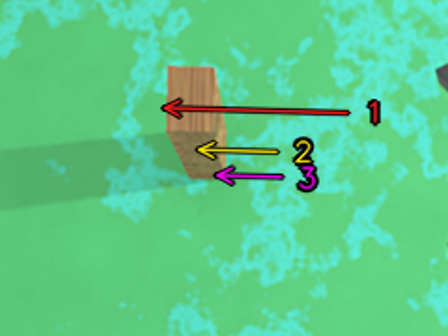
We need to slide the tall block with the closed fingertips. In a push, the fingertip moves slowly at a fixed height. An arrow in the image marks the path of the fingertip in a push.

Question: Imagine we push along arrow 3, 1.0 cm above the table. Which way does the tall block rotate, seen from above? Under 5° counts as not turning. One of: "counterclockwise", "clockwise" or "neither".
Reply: clockwise

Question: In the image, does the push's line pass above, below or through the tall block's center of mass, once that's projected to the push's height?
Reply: Below it

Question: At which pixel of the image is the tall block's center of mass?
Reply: [200, 130]

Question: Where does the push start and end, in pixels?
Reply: From [281, 176] to [217, 175]
